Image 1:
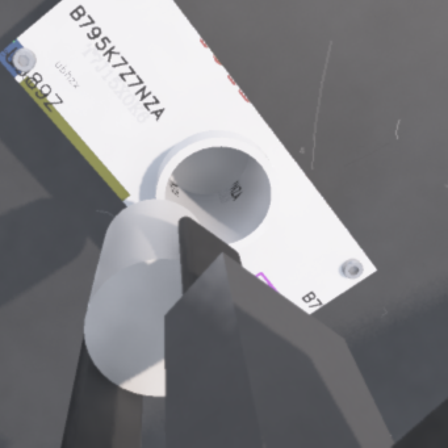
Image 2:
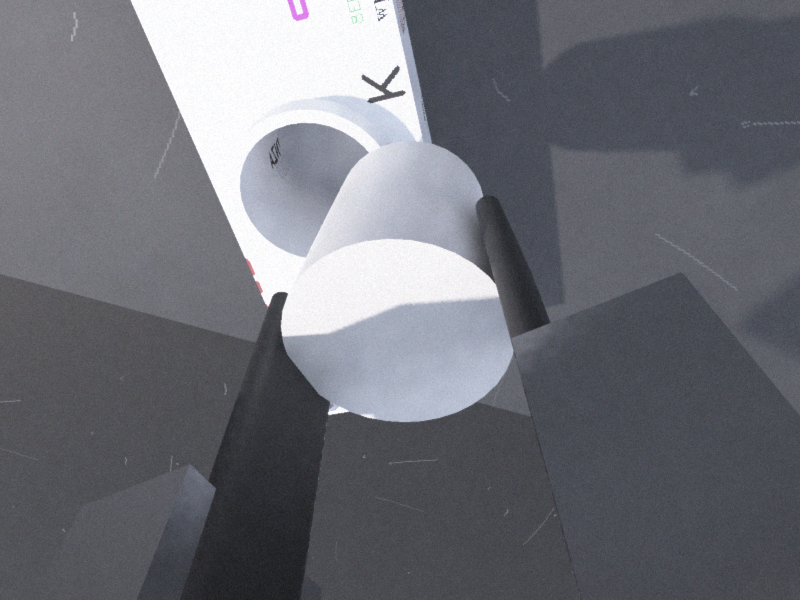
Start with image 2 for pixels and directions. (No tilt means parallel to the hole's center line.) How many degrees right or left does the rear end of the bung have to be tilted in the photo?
2° right.
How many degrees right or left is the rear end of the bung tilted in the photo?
2° left.
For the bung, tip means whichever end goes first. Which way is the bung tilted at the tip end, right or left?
Right
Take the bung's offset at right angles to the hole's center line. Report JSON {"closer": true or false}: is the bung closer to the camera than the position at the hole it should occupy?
{"closer": true}
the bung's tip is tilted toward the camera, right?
yes
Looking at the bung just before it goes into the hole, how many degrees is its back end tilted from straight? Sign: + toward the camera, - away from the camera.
-2°
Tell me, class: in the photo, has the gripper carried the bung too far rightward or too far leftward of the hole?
It has carried it too far rightward.
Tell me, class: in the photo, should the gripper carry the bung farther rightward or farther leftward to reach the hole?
It should carry it farther leftward.
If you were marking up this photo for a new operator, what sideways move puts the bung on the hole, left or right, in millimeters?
Left, 19.1 mm
